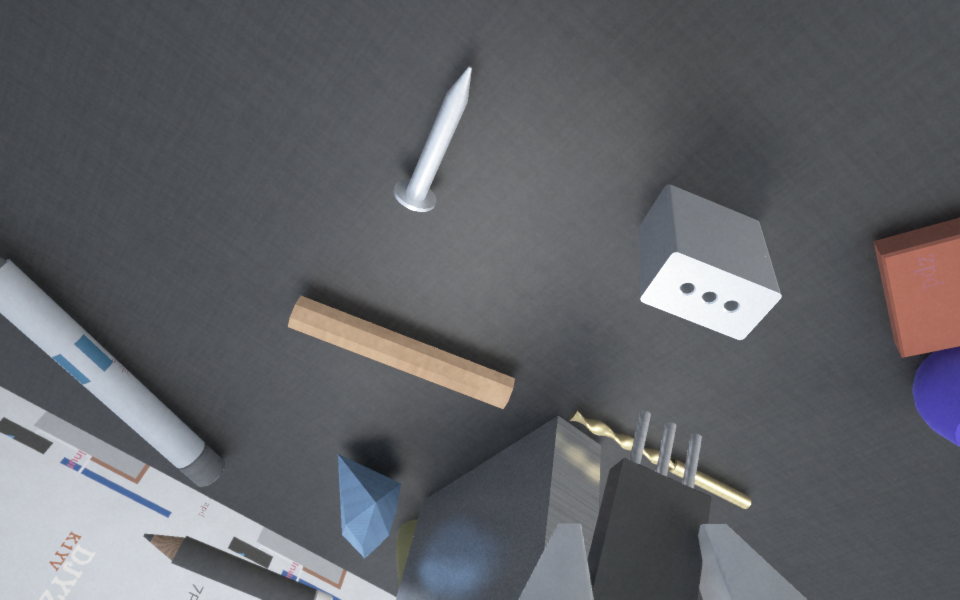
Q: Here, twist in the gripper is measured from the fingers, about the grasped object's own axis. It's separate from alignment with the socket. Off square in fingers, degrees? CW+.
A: +15°

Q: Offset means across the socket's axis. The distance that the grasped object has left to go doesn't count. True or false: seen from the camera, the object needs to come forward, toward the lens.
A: True

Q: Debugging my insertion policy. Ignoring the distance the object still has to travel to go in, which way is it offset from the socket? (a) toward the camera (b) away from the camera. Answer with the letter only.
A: b

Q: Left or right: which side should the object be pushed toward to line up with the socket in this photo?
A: right

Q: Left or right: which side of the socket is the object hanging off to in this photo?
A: left

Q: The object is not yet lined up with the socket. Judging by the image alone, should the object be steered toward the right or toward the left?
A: Toward the right

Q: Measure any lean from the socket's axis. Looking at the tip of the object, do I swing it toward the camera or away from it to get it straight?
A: Away

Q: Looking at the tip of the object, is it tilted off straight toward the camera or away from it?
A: Toward

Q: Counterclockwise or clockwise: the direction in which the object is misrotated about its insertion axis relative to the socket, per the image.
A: counterclockwise

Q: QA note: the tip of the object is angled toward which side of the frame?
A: Right

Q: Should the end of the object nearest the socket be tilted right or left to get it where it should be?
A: left
